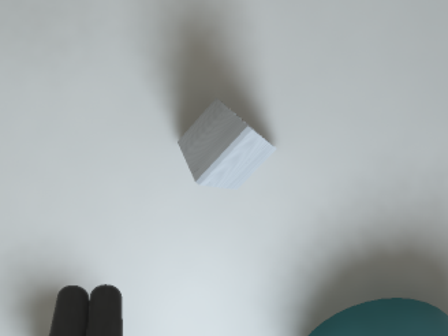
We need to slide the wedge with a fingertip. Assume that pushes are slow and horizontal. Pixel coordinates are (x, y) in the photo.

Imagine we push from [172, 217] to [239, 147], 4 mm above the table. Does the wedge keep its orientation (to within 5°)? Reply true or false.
false
